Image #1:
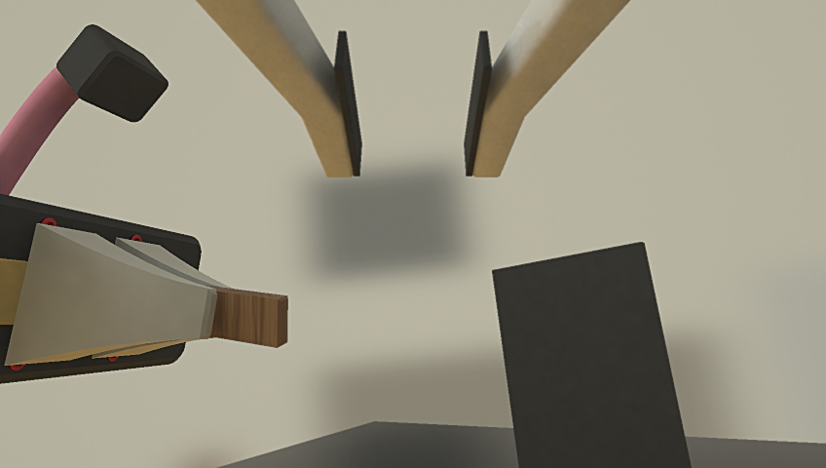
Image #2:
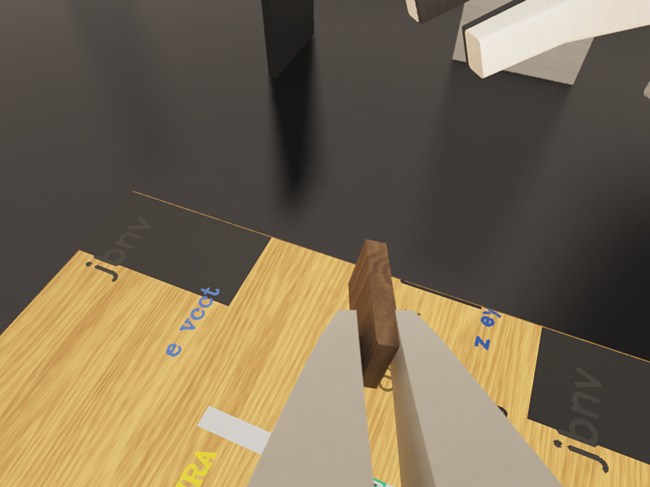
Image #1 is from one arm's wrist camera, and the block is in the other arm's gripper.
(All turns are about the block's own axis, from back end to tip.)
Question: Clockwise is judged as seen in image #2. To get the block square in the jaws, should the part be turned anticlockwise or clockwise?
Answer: Anticlockwise
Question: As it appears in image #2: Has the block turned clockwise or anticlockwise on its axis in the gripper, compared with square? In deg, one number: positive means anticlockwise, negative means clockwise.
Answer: -15
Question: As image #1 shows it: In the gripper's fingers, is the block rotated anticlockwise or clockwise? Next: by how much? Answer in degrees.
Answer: 15° anticlockwise
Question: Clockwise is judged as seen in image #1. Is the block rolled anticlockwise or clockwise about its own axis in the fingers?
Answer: Anticlockwise
